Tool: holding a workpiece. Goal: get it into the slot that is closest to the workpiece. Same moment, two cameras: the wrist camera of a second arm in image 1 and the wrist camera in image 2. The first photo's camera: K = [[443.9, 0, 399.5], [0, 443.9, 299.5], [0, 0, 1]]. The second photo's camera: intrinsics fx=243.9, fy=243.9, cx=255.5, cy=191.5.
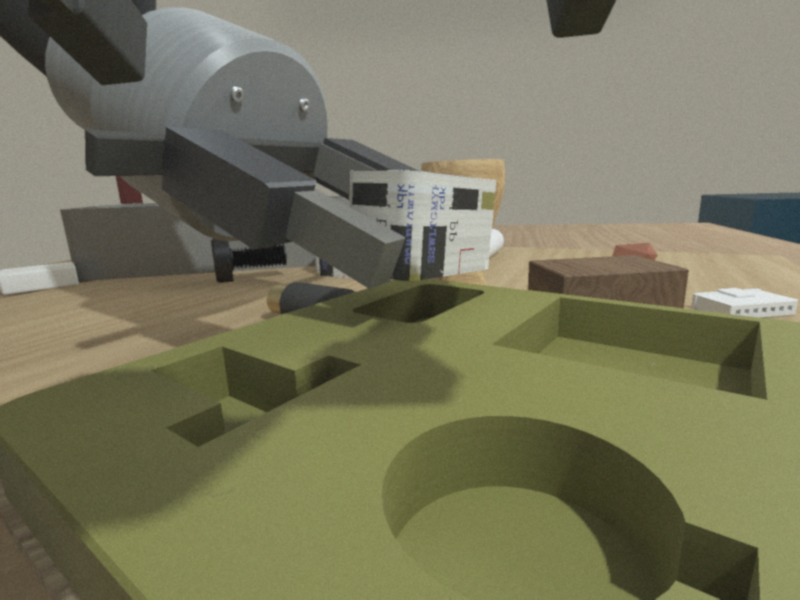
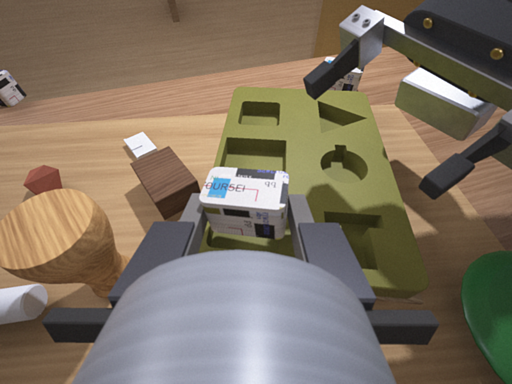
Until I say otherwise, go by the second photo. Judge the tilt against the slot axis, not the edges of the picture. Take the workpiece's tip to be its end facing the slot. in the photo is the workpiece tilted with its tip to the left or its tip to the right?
right
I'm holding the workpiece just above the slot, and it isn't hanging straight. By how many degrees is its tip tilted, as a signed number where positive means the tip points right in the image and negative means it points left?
4°
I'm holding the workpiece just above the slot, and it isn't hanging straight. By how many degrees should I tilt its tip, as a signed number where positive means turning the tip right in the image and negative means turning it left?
-4°
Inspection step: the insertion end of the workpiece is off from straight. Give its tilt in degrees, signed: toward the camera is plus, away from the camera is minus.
3°
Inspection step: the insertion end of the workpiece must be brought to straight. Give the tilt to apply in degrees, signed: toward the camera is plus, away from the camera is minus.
-3°
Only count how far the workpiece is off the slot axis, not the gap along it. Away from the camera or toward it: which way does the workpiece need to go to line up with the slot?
toward
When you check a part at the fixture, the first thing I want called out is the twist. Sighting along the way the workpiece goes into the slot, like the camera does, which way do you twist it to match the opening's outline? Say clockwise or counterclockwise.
counterclockwise
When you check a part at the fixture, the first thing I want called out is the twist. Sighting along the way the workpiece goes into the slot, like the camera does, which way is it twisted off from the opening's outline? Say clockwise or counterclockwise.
clockwise
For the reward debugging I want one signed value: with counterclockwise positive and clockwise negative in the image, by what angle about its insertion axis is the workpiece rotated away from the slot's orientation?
-5°
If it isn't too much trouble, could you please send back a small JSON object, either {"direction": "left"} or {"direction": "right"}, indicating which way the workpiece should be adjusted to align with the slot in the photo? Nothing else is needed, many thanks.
{"direction": "left"}
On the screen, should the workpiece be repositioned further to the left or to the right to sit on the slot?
It should be repositioned further to the left.
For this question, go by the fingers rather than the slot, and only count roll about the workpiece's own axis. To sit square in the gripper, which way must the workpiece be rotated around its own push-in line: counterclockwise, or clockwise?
It must be rotated counterclockwise, by 10 degrees.
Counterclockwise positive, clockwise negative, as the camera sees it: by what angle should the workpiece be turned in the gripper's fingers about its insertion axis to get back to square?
10°
